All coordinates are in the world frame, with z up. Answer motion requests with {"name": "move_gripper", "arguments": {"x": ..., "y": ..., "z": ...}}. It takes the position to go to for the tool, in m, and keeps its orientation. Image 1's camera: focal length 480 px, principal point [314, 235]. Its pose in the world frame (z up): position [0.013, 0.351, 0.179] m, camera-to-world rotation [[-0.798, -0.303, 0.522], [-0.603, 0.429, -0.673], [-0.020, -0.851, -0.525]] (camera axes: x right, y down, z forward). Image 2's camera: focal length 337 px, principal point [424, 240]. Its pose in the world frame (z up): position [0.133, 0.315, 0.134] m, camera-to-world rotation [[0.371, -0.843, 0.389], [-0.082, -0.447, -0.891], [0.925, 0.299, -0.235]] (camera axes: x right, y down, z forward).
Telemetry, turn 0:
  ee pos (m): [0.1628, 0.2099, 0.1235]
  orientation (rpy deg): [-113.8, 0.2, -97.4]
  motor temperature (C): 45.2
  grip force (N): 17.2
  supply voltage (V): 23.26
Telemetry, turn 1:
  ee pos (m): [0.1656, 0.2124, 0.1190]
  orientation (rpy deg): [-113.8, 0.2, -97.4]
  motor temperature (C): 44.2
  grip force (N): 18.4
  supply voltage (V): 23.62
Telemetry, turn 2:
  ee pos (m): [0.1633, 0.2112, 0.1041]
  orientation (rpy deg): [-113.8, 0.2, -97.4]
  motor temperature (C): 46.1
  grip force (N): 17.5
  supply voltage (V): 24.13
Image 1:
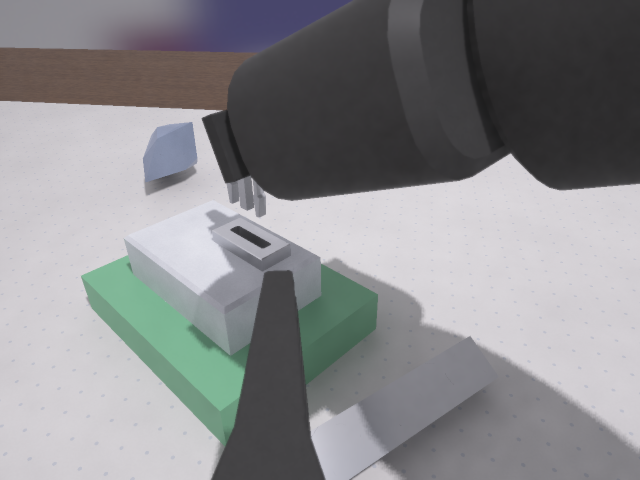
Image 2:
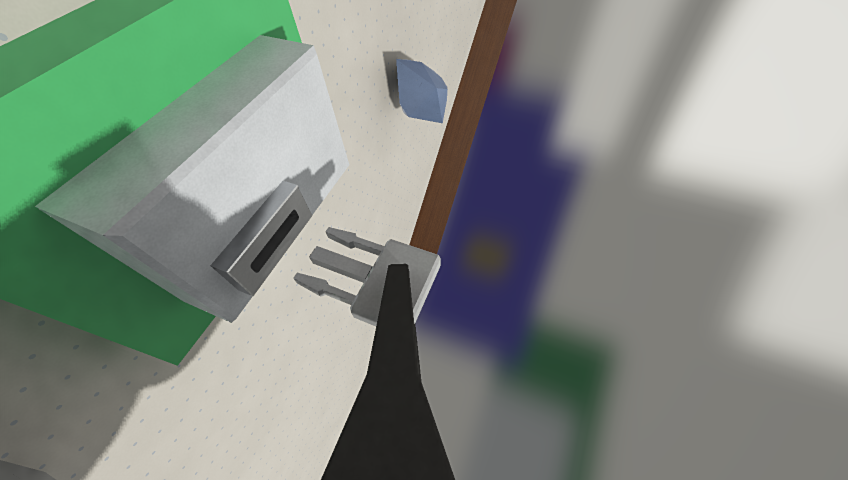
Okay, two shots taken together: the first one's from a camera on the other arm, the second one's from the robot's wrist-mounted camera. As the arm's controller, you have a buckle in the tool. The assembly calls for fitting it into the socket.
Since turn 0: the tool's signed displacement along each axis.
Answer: [0.0005, 0.0013, -0.0194]

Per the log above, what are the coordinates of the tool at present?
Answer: [0.1633, 0.2112, 0.1041]
